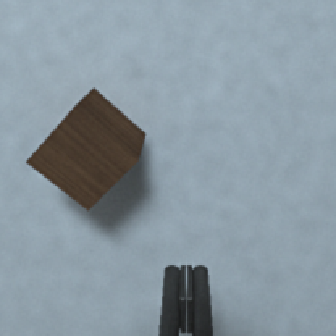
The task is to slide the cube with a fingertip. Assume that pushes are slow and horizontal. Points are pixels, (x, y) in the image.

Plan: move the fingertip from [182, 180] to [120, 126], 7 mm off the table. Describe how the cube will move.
It slides, and turns counterclockwise by about 45° (seen from above).
